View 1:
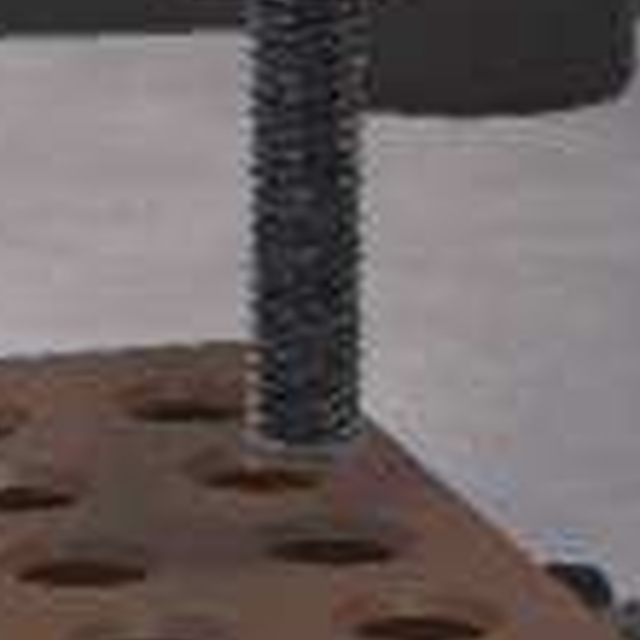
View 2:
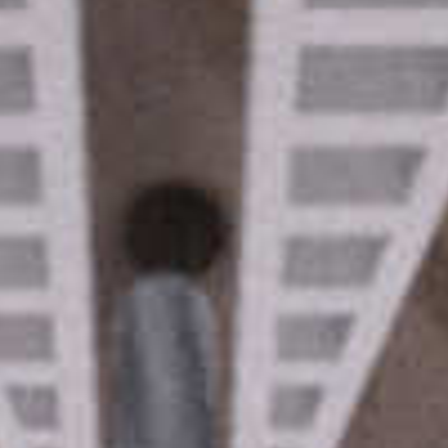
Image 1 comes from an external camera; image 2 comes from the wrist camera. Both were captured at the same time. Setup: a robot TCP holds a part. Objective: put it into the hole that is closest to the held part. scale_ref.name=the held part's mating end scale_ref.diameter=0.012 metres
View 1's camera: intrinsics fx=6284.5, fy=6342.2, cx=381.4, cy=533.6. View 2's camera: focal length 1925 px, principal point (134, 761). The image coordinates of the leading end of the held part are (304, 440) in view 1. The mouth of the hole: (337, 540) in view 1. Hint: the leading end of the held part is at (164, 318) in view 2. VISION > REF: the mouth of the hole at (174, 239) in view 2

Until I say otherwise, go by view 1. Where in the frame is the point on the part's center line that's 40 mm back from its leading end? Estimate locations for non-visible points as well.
(306, 47)

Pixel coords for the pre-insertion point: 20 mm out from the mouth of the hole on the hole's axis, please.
(338, 348)

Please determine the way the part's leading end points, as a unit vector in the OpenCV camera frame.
[-0.01, 0.95, 0.30]

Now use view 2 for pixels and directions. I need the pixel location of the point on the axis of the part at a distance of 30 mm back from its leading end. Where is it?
(163, 435)

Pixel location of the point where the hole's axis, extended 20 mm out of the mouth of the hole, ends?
(174, 305)

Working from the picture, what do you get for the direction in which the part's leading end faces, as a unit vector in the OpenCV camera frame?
[0.01, -0.61, 0.79]

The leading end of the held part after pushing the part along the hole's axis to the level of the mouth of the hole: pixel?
(164, 279)

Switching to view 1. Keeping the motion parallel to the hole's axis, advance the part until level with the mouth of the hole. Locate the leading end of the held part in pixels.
(303, 552)

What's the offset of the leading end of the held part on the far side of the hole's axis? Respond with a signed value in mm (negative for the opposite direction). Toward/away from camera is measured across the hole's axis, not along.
-4.4

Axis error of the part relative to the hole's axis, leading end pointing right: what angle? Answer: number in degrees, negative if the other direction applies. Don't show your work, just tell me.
0

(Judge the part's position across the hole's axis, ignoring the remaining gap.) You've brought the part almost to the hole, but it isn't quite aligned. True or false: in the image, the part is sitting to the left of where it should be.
True

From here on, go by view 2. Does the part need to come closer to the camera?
Yes.

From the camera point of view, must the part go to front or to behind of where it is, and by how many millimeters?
To front, 5.4 mm
